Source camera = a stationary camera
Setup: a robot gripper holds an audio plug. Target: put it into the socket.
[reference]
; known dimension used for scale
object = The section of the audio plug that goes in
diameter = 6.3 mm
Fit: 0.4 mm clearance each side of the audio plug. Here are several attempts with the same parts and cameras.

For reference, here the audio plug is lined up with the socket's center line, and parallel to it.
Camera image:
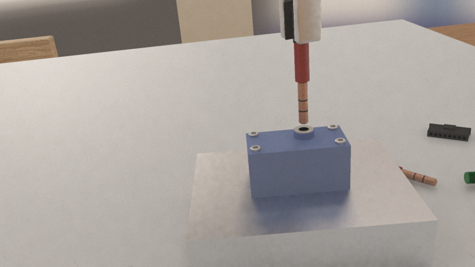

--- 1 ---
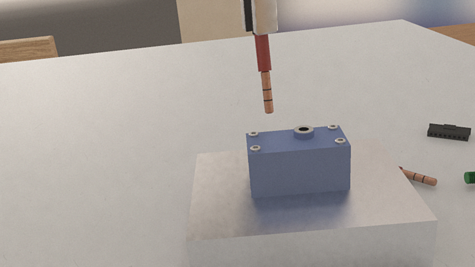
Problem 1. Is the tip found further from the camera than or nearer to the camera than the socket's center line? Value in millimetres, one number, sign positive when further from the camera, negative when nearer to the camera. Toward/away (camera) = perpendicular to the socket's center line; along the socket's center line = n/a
14.4
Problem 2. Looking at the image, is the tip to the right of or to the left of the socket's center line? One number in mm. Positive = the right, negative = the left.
-23.1
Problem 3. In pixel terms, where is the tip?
[269, 113]
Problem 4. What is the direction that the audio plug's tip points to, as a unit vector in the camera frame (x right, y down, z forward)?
[0.12, 0.97, 0.19]

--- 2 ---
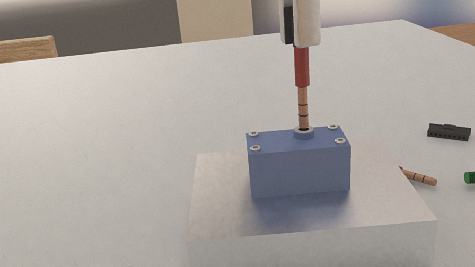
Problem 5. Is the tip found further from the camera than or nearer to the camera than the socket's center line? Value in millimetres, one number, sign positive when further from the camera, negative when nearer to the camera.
0.1
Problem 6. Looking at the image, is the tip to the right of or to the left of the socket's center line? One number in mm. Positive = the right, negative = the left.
0.1
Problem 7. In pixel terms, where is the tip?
[303, 127]
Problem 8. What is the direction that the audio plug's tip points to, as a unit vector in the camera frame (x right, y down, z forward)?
[0.09, 0.93, 0.37]

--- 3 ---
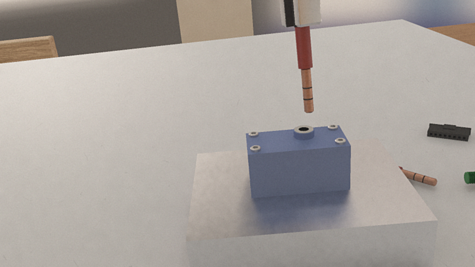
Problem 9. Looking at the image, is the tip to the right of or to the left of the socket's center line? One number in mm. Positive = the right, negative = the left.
4.0
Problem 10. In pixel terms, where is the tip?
[309, 112]
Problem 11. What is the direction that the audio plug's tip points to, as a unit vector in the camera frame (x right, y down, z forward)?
[0.13, 0.95, 0.28]

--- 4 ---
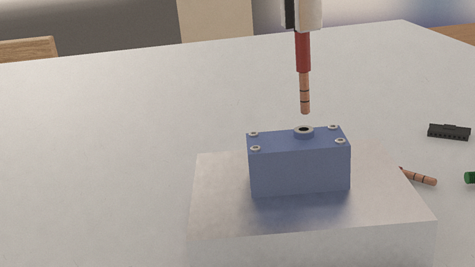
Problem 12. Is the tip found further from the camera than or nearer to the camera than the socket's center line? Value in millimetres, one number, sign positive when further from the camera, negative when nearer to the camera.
0.9
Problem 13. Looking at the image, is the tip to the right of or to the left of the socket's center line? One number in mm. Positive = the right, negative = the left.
1.4
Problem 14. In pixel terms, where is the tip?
[305, 113]
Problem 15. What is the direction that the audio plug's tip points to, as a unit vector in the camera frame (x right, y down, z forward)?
[0.10, 0.91, 0.41]

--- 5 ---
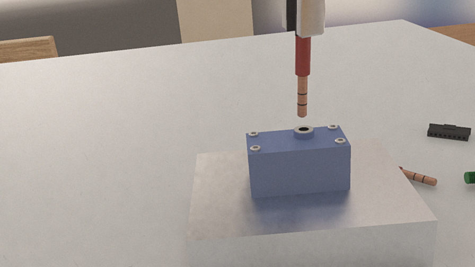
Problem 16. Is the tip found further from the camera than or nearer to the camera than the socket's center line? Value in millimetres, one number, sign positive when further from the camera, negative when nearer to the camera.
-3.9
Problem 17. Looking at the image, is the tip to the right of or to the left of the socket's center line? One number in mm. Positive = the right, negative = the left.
-0.9
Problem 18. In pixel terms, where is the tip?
[301, 116]
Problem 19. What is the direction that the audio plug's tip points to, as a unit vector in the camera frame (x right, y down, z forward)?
[0.06, 0.87, 0.48]

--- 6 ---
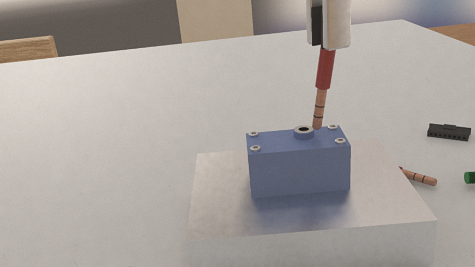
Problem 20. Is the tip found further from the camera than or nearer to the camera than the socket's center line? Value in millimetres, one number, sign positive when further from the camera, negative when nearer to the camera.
-4.4
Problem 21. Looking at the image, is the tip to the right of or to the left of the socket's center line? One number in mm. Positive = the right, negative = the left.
8.5
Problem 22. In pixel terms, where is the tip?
[316, 128]
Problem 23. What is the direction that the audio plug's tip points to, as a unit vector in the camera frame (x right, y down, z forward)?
[-0.04, 0.87, 0.49]

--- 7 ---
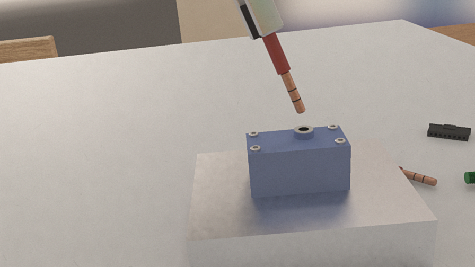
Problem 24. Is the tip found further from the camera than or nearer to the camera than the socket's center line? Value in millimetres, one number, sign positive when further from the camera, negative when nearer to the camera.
1.9
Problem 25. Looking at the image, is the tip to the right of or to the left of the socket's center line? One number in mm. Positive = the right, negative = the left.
-0.9
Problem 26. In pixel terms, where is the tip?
[301, 112]
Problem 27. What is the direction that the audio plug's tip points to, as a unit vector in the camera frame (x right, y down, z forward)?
[0.42, 0.88, 0.22]
